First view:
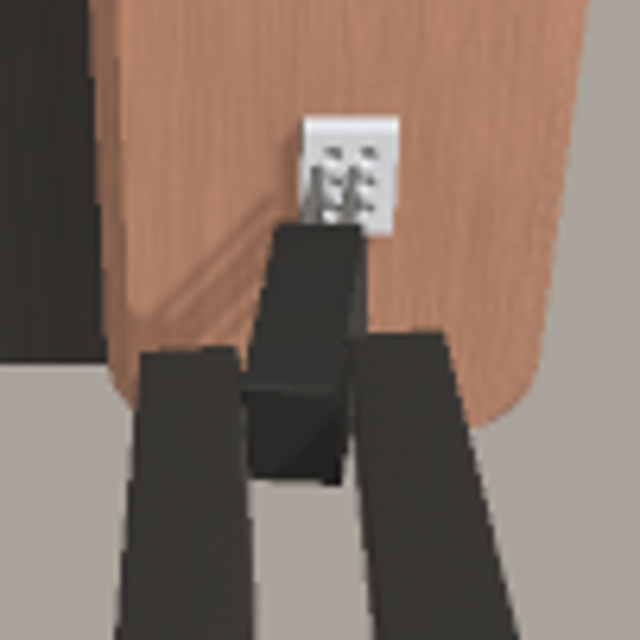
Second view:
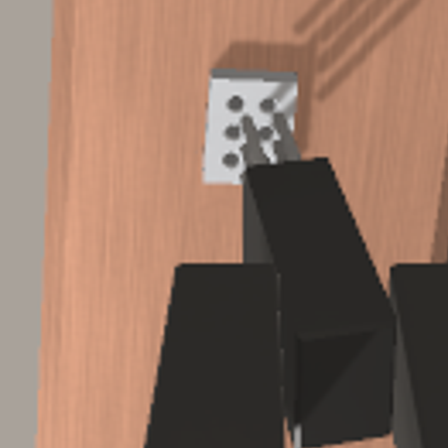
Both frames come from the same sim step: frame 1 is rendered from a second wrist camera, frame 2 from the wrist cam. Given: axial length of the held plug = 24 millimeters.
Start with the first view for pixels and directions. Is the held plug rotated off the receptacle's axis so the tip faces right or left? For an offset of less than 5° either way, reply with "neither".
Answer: Right
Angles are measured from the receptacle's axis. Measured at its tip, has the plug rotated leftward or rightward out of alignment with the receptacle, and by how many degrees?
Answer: Rightward, 9°
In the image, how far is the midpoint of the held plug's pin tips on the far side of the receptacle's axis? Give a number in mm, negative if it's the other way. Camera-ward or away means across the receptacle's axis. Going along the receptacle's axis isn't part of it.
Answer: -0.1
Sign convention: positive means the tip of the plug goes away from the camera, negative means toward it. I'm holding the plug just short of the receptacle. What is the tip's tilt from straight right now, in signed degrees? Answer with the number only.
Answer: 2
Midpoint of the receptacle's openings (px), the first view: (349, 183)
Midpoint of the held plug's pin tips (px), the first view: (337, 199)
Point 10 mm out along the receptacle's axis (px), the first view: (354, 277)
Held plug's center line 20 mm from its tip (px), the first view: (299, 394)
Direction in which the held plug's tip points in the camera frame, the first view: [0.14, -0.66, 0.74]
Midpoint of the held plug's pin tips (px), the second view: (262, 146)
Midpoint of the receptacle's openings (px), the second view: (249, 133)
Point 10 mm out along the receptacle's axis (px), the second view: (255, 213)
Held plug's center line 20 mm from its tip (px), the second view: (328, 338)
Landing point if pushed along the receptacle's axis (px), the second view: (260, 133)
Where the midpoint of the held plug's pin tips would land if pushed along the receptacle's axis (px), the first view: (336, 183)
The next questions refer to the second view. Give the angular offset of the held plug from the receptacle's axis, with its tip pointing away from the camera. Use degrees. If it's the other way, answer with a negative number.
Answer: -2
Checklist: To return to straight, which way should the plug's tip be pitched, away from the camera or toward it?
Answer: The tip should be pitched 2° away from the camera.
